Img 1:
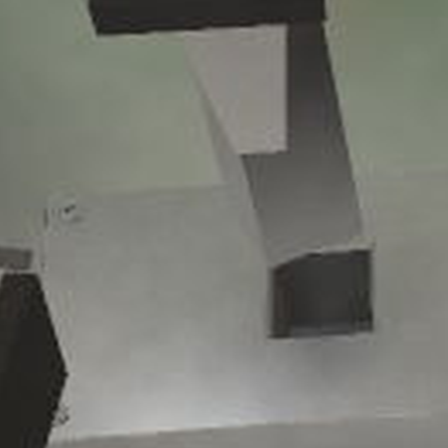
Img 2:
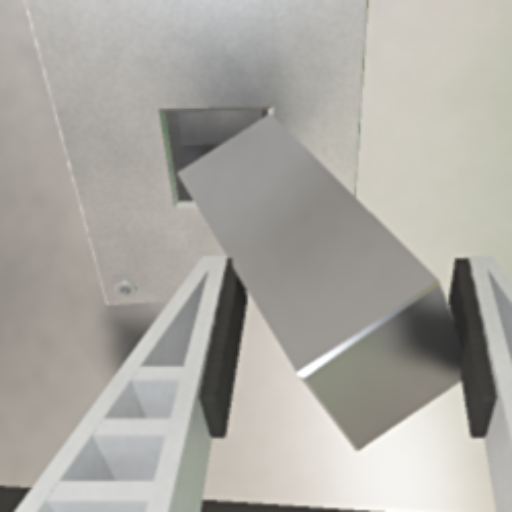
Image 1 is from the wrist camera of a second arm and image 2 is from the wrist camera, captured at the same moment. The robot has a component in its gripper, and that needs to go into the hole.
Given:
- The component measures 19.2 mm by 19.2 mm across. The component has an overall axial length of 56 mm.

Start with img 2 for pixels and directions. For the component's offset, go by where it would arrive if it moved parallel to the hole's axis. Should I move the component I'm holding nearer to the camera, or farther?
I should move it farther.
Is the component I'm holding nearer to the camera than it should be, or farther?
It's nearer than it should be.
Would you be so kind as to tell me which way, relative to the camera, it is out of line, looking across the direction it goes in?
Toward the camera
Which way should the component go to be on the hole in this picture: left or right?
left
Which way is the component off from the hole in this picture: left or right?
right
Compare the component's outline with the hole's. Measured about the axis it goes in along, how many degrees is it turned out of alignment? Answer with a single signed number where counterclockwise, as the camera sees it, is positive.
+25 degrees
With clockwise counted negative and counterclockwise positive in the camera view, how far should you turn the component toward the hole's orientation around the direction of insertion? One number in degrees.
-25°
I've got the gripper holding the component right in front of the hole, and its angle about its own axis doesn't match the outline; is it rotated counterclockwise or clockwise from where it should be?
It's rotated 25° counterclockwise from where it should be.
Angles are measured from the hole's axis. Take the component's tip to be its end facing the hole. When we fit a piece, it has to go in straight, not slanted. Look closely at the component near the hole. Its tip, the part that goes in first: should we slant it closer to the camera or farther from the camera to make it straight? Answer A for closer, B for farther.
A
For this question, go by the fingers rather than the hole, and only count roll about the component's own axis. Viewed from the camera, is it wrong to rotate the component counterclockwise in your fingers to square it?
Yes
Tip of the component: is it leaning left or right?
Left.
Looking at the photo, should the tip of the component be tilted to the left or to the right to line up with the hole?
To the right.
